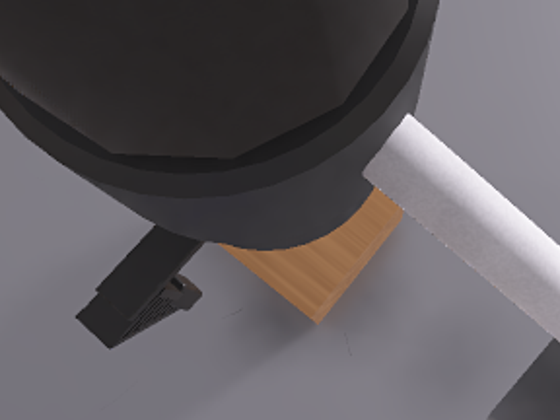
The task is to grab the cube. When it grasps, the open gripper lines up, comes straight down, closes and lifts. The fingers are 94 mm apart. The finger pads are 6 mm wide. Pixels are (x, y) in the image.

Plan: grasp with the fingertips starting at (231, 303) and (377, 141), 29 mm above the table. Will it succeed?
Yes.
